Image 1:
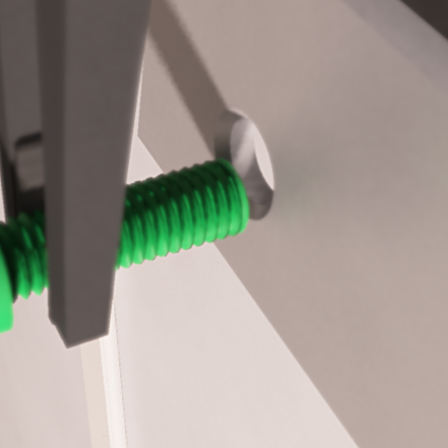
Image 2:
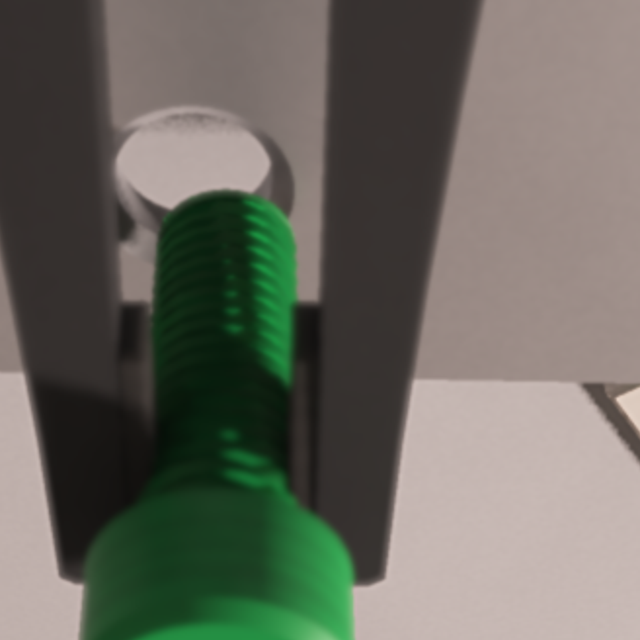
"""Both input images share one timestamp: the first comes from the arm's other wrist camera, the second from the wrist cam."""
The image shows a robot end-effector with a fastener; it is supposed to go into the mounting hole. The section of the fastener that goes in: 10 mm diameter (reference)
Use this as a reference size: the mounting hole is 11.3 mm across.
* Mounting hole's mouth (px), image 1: (242, 164)
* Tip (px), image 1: (229, 195)
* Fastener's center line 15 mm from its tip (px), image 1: (118, 228)
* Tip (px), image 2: (226, 242)
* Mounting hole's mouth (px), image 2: (192, 192)
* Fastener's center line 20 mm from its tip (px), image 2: (221, 444)
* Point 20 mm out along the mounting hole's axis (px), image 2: (184, 387)
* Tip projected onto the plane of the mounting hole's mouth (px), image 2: (226, 217)
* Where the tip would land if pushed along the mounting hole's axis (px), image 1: (249, 189)
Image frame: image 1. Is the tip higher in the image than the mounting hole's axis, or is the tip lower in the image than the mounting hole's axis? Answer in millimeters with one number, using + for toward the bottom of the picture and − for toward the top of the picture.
+3
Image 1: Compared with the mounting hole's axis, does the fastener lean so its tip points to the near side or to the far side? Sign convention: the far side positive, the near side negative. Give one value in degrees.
0
